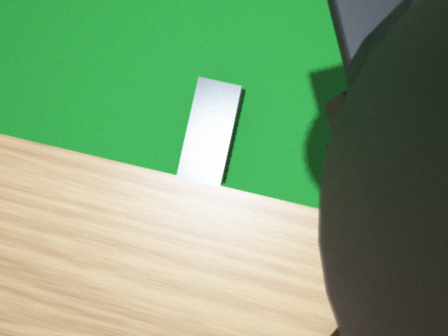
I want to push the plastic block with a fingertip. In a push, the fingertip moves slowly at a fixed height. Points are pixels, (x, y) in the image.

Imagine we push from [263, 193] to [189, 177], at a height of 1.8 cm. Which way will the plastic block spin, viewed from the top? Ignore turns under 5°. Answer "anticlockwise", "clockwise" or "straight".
clockwise
